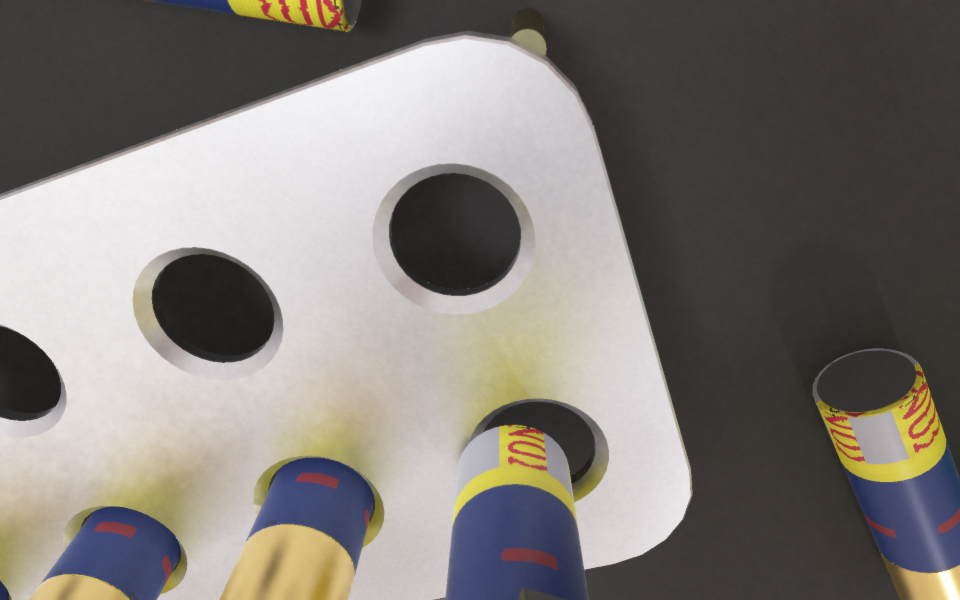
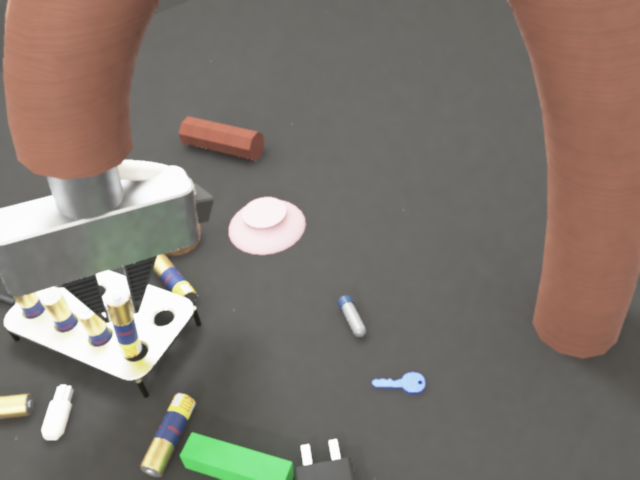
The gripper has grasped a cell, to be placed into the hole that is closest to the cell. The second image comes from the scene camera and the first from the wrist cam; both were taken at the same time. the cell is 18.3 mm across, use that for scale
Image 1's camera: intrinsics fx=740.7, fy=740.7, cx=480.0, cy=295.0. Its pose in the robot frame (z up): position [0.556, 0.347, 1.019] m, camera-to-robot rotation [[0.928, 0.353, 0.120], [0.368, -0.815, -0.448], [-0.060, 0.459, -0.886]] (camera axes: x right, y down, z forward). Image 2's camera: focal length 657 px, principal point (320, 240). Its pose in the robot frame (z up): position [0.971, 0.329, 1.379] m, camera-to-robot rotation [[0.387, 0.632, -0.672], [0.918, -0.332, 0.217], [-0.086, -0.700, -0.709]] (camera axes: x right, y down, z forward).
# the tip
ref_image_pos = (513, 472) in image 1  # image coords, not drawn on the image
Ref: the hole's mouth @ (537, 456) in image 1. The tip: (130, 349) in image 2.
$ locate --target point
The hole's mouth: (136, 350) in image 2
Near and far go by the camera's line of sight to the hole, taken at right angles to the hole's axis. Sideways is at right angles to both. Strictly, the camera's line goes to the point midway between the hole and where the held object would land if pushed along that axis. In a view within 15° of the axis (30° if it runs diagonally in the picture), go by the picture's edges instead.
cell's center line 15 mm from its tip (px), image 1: (514, 531)
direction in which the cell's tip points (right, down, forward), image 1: [0.03, -0.35, 0.94]
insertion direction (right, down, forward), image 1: [0.06, -0.46, 0.89]
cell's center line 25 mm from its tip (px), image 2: (125, 330)
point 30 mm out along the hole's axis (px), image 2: (126, 329)
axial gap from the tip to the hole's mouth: 1 mm
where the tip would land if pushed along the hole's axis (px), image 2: (131, 350)
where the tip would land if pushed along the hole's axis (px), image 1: (513, 467)
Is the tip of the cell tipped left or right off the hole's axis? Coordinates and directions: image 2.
left
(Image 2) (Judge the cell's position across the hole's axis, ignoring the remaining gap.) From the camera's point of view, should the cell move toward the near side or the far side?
Toward the near side.
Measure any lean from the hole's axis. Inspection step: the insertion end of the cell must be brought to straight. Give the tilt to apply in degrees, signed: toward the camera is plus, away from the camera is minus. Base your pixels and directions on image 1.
6.8°
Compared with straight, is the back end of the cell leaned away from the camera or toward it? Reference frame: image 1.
Toward the camera
